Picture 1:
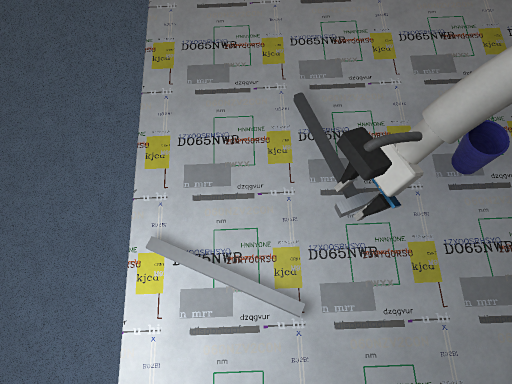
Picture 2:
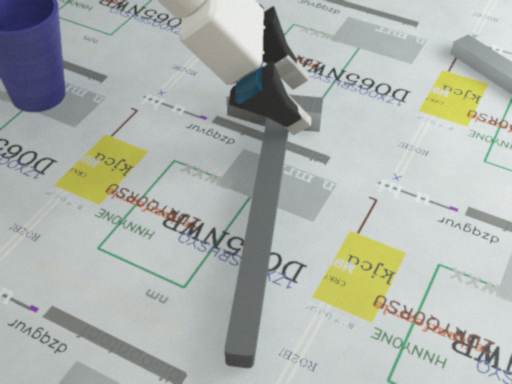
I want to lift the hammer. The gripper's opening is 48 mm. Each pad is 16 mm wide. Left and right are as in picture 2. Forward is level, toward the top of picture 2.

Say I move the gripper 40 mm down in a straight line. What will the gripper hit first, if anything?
The hammer
